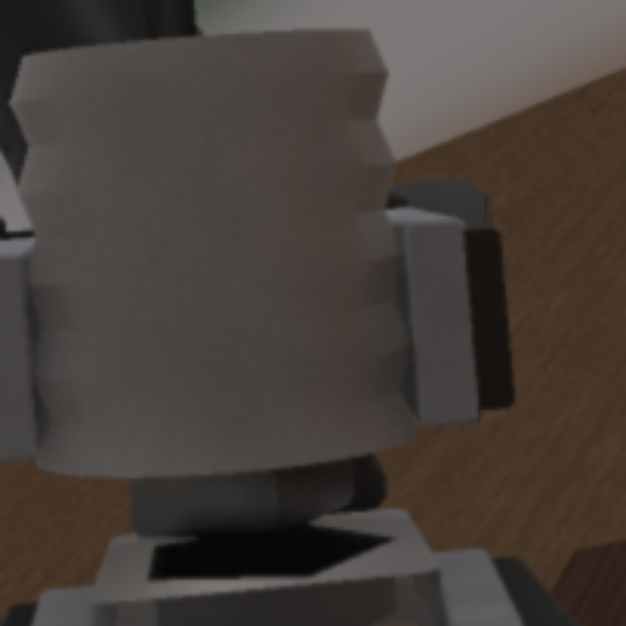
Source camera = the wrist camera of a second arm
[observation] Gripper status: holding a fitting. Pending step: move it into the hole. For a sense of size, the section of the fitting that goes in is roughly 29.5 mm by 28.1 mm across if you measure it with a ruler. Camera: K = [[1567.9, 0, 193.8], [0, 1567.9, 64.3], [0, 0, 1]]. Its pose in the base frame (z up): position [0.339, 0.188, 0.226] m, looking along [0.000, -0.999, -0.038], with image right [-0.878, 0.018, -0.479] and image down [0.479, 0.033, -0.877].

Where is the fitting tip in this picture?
(233, 513)

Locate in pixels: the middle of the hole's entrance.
(261, 551)

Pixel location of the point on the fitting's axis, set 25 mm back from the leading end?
(217, 315)

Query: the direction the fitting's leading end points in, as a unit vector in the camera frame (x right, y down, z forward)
[0.08, 1.00, -0.05]

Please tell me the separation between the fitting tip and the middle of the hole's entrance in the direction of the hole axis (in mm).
3.2

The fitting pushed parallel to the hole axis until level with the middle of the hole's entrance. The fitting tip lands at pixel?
(236, 539)

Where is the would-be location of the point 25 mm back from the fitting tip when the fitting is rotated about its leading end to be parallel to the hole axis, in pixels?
(213, 315)

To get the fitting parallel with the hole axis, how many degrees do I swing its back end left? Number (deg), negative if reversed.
1

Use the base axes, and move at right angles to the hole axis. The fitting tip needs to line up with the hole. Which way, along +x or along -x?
-x

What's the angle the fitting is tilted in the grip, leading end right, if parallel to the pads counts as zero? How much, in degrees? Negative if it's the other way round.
0

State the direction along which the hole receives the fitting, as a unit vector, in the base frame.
[0.39, 0.13, -0.91]

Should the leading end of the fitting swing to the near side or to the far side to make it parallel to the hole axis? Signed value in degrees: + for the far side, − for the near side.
-2

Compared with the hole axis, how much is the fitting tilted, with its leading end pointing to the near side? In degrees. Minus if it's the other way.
-2

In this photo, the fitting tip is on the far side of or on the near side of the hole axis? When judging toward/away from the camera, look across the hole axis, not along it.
Far side

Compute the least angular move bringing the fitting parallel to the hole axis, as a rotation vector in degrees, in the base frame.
[2, 1, 1]

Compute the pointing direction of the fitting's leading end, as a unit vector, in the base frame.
[0.41, 0.09, -0.91]

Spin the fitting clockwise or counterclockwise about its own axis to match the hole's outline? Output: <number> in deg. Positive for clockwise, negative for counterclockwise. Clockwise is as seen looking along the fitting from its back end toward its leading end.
2

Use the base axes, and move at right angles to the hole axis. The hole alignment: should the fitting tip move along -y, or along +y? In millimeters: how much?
8.7 mm +y
